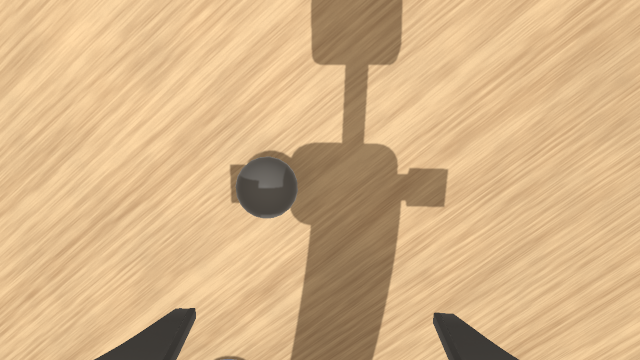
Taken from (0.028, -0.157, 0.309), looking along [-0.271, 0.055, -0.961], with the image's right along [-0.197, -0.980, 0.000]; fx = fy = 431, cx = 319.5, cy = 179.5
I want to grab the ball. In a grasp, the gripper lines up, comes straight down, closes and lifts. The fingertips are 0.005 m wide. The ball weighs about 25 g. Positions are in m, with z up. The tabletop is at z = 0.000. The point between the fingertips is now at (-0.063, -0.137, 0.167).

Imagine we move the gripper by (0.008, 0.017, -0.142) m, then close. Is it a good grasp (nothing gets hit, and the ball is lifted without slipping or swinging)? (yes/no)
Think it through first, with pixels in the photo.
Open fingertips: (226, 188) and (355, 191)
Their height above the table: 0.025 m
Way in: clear.
The fingers overlap it by 0.018 m from their tips.
Width at the pads: 0.040 m
Once gripped, the pads press on it about 10° from head-on.
Weight: about 25 g
Center of mass: (267, 187), 0.001 m horizontally from the middle of where it's gripped
The pads can hold that.
Answer: yes

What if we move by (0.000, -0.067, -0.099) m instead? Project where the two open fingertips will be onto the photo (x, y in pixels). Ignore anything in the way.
(352, 196) and (503, 199)

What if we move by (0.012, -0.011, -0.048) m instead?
(239, 228) and (426, 232)

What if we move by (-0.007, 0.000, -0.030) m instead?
(219, 286) and (417, 290)

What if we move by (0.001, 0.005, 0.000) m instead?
(182, 311) and (419, 315)
